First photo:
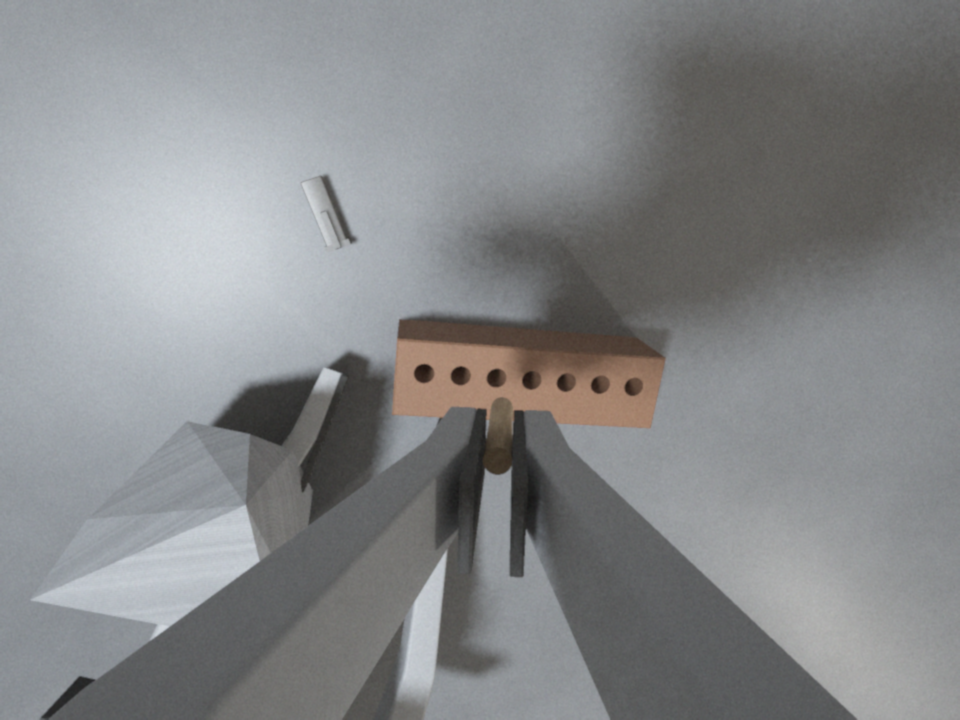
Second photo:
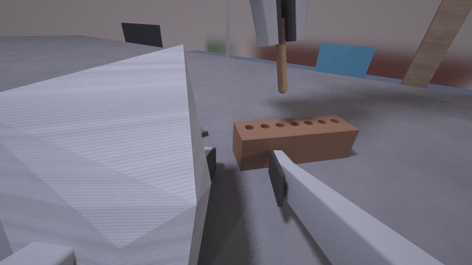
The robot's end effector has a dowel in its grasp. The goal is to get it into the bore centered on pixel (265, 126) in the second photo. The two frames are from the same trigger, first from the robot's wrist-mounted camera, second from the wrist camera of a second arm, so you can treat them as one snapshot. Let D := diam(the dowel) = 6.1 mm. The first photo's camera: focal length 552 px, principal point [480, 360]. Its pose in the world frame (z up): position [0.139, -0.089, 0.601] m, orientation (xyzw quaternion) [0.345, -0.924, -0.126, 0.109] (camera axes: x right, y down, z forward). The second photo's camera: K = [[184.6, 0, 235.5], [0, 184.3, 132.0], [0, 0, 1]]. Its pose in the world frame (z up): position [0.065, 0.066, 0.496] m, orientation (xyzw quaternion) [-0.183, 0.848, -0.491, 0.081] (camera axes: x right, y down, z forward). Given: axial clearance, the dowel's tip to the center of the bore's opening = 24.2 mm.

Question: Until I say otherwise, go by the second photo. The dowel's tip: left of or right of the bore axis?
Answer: right

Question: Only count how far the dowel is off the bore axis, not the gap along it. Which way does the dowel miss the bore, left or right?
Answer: right

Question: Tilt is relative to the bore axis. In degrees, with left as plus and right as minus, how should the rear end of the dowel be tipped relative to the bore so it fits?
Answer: -12°

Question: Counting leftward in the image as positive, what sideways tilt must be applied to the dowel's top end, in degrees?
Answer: -12°

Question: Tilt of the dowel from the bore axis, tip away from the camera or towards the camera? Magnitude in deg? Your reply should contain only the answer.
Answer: 1° towards

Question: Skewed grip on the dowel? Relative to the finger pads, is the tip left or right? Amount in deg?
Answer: 0°

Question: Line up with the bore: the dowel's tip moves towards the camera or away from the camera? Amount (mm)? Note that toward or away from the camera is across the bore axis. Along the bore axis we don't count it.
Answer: 4.8 mm towards

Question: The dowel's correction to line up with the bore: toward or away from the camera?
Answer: Toward
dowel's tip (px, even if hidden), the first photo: [502, 405]
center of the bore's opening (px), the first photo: [460, 375]
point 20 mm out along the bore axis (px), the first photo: [466, 398]
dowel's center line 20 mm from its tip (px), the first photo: [500, 426]
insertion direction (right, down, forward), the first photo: [-0.11, -0.31, 0.94]
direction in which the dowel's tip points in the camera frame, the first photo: [0.06, -0.19, 0.98]
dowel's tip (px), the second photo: [283, 93]
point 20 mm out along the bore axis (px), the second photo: [268, 100]
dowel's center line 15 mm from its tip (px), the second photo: [281, 70]
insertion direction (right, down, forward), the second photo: [-0.04, 0.86, 0.51]
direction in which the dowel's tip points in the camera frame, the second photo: [0.16, 0.88, 0.44]
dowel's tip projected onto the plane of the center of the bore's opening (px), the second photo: [277, 124]
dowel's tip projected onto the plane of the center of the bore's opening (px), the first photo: [490, 376]
